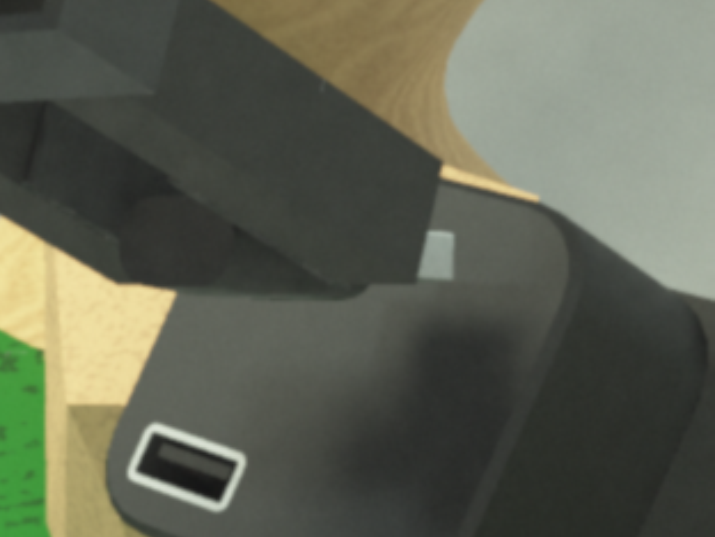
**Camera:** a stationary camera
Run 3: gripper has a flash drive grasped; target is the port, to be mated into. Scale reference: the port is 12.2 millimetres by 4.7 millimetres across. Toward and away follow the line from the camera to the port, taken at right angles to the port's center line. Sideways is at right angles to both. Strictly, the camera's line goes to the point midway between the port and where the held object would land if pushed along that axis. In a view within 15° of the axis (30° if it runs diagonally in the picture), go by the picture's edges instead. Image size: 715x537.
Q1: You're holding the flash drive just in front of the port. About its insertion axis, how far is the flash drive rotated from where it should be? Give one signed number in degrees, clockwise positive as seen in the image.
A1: -14°
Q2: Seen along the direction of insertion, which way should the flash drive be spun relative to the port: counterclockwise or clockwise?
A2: It should be spun clockwise.
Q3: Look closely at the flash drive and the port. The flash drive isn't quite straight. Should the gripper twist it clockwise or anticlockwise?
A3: clockwise
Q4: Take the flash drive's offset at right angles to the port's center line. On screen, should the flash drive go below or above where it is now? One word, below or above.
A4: below
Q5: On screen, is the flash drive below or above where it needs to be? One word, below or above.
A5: above
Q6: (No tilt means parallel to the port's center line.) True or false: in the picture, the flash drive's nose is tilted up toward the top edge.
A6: True
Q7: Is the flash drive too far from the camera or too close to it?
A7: Too close to the camera, by 17 mm.
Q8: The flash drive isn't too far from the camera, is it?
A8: No, it isn't.
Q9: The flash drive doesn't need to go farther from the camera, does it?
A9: Yes, it does.
